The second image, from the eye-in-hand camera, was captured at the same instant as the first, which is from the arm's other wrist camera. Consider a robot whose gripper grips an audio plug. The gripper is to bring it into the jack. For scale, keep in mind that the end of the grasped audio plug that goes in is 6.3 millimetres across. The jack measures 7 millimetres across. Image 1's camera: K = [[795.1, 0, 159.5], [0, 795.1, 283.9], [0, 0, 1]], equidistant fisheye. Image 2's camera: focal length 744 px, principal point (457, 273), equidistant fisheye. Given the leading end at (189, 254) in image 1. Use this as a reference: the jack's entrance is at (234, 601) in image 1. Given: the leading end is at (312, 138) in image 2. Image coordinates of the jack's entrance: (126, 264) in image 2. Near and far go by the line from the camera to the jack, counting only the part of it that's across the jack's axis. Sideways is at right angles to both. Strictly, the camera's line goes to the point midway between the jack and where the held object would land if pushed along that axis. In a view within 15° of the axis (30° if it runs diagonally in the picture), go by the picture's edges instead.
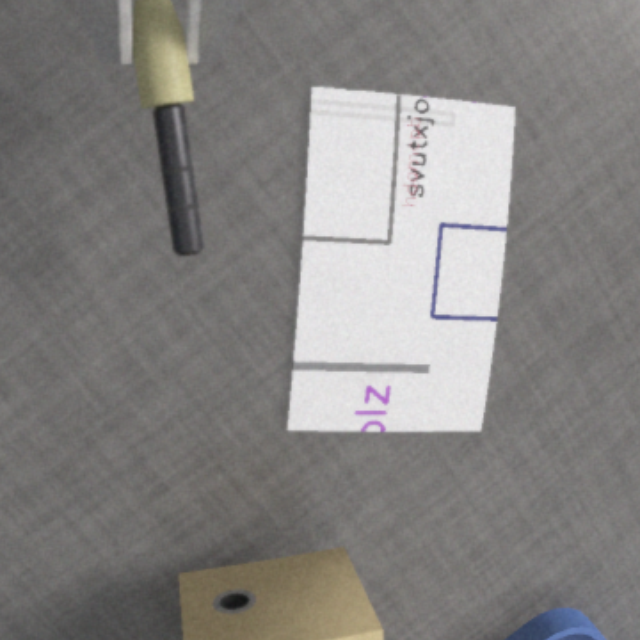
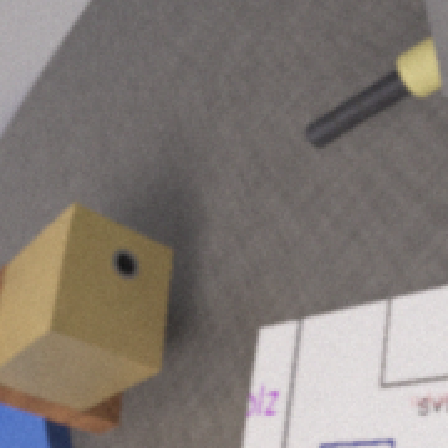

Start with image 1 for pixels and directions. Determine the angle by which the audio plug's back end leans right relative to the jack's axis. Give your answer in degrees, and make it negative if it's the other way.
0
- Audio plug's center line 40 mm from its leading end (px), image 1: (160, 54)
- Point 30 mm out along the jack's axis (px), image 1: (219, 487)
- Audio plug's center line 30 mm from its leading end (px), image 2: (412, 75)
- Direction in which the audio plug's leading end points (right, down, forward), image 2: [-0.81, 0.36, 0.46]
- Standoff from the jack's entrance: 81.1 mm
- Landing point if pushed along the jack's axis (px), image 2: (125, 265)
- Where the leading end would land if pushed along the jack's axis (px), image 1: (237, 601)
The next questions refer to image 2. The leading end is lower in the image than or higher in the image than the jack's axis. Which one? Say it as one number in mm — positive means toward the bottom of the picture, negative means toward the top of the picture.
0.2
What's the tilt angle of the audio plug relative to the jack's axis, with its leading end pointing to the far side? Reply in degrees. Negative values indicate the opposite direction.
0
